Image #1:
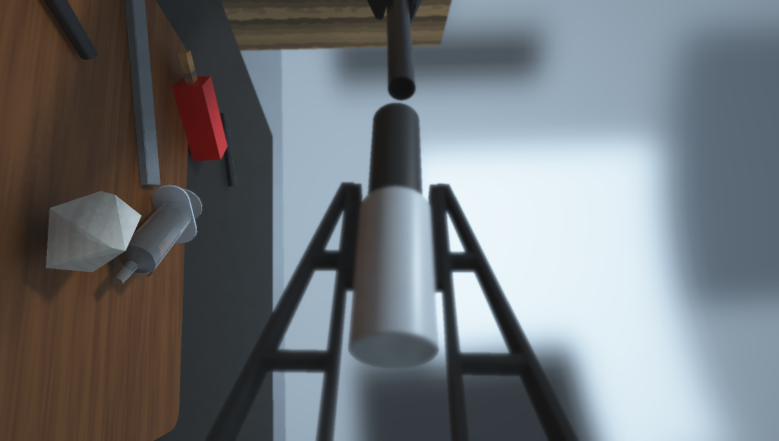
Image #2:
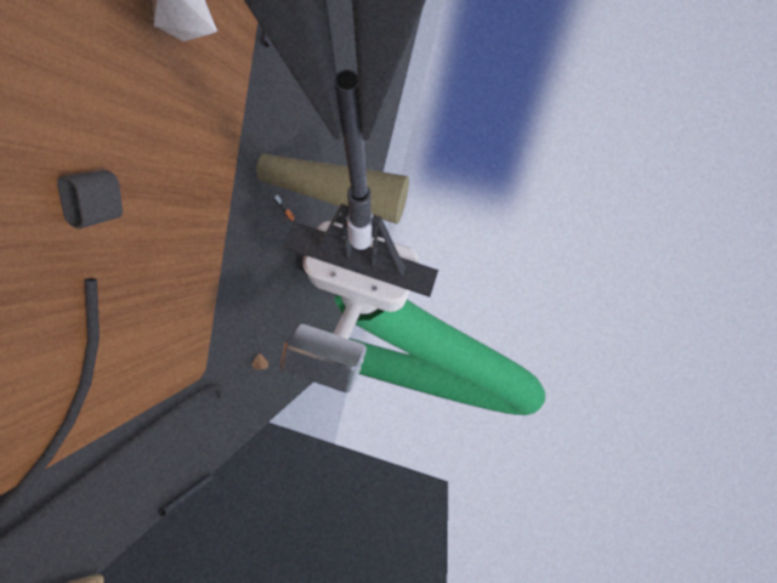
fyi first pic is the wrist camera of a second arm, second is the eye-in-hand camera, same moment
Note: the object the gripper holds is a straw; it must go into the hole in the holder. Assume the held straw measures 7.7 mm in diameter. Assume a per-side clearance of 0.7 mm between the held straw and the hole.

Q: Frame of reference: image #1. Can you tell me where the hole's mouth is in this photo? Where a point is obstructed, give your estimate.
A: (396, 121)
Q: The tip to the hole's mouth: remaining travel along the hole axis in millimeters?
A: 10.1 mm
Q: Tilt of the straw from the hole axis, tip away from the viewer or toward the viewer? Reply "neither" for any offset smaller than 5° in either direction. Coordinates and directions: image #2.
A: neither
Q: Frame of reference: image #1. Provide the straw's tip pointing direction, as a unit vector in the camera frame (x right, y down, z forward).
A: [0.01, 0.79, -0.61]
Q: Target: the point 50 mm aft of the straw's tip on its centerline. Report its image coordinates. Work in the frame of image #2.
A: (351, 124)
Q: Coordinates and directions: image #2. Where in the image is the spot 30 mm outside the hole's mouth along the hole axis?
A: (357, 160)
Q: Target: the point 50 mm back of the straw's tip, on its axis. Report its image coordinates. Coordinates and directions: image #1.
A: (397, 2)
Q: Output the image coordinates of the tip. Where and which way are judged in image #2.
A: (359, 190)
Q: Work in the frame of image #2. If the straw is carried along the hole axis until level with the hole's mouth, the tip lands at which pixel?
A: (359, 199)
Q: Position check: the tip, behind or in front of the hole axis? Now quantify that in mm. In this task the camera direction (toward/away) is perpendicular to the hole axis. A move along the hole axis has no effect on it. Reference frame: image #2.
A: In front, 3.6 mm
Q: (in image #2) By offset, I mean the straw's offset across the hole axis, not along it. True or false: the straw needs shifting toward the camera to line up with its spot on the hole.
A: False
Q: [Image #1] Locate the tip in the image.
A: (401, 88)
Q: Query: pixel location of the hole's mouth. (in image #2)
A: (359, 193)
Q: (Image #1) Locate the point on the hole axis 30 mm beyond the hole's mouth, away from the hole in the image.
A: (396, 61)
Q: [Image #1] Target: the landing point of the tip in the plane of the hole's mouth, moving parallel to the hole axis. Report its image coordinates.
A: (401, 111)
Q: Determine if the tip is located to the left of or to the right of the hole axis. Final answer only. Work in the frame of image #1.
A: Right
